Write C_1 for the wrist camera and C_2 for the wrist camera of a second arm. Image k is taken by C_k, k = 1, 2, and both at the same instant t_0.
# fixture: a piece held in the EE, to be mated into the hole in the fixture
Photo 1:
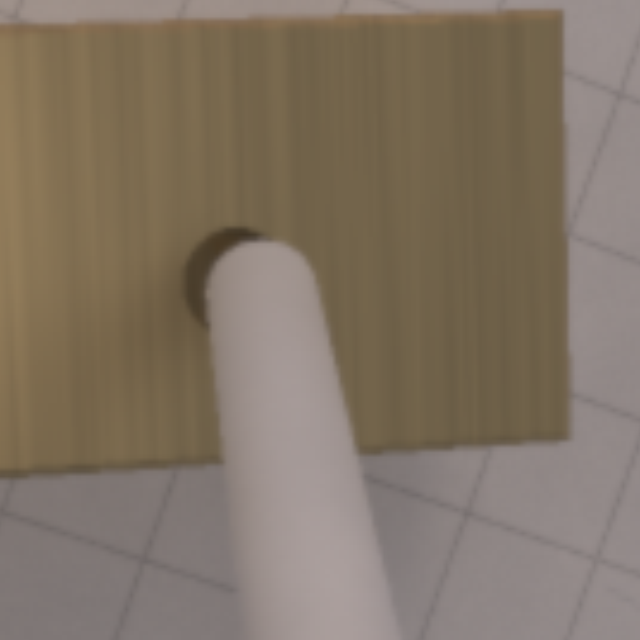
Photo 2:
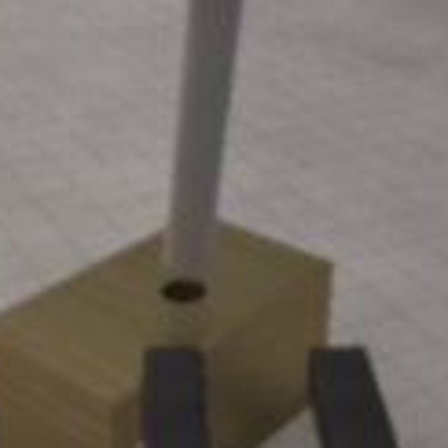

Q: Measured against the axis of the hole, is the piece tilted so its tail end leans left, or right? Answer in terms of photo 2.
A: right
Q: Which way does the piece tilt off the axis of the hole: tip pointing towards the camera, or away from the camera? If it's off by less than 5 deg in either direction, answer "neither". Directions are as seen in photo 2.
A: away
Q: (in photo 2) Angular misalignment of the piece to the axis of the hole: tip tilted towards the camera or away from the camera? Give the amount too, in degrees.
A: away, 20 deg
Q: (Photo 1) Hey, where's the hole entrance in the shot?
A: [236, 282]
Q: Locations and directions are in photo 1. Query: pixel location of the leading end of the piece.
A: [261, 292]
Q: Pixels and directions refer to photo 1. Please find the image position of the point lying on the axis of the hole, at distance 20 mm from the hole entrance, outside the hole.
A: [292, 289]
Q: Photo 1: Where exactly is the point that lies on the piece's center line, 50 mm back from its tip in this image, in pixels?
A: [296, 501]
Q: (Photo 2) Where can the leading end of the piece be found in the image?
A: [187, 260]
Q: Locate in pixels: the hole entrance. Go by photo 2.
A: [183, 291]
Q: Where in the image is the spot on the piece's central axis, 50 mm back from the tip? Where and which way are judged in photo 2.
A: [205, 89]
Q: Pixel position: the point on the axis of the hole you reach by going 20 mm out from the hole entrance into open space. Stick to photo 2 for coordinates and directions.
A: [183, 213]
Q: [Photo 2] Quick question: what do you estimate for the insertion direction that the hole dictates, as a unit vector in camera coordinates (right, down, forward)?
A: [0.01, 0.90, 0.43]
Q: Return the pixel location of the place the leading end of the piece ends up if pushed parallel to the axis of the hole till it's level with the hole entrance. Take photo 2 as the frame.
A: [186, 291]
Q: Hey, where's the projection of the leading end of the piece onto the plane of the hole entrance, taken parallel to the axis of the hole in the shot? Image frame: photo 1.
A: [238, 289]
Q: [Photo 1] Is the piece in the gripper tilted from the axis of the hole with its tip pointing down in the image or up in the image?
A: up
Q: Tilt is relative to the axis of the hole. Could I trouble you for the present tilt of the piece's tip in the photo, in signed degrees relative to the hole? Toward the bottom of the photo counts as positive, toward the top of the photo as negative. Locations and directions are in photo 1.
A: -18°
